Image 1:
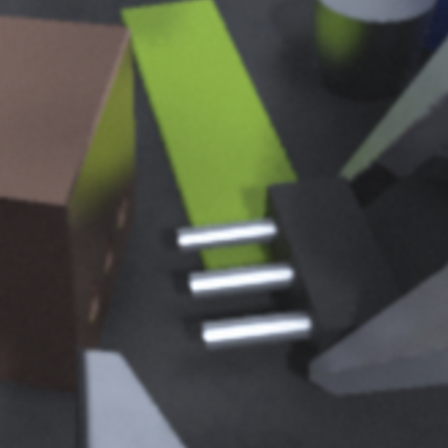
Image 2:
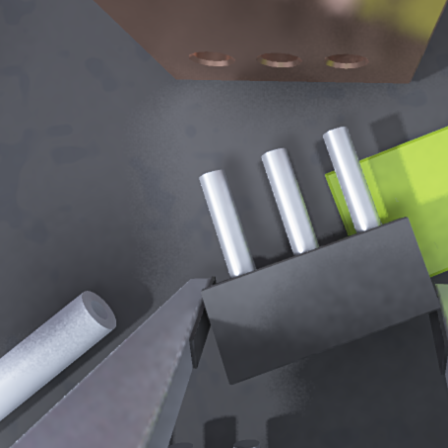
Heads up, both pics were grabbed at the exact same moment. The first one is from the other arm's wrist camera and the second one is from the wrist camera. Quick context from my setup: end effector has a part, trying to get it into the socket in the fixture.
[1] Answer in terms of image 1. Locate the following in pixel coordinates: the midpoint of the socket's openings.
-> (109, 251)
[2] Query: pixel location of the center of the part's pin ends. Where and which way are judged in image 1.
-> (190, 286)
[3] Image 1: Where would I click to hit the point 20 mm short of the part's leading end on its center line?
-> (294, 274)
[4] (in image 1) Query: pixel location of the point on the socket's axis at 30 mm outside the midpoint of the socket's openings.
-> (268, 275)
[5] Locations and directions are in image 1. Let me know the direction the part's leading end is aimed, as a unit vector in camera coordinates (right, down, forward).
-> [-0.99, 0.11, -0.02]
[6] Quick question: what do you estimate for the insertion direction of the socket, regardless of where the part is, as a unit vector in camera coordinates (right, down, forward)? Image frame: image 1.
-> [-0.96, -0.11, 0.25]
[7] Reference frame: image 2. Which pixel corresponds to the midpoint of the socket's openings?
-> (279, 60)
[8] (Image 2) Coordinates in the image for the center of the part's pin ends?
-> (273, 152)
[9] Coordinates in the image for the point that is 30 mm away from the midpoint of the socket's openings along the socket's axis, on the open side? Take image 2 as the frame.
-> (273, 229)
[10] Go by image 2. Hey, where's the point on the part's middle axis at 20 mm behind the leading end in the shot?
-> (308, 256)
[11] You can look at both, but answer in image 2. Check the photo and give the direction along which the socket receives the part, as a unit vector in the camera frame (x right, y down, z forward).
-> [0.02, -0.99, 0.13]
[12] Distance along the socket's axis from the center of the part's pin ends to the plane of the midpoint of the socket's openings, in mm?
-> 16 mm
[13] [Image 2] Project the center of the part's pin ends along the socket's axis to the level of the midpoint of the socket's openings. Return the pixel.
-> (276, 68)
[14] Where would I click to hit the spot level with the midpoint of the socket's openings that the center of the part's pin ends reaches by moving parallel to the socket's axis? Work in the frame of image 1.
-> (108, 274)
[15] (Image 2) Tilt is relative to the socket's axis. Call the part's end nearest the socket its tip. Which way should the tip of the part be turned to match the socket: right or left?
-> Right
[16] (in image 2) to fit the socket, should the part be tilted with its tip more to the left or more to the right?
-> right
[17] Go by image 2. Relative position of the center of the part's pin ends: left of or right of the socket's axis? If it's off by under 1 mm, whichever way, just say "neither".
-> neither
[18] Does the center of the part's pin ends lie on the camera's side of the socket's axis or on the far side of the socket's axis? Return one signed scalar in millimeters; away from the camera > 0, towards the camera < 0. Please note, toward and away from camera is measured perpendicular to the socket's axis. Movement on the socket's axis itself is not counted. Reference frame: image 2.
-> 5
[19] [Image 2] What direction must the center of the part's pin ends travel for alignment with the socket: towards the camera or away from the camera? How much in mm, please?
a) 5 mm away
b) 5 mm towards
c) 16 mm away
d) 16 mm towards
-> b
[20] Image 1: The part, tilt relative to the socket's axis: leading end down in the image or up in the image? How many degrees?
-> 15° down
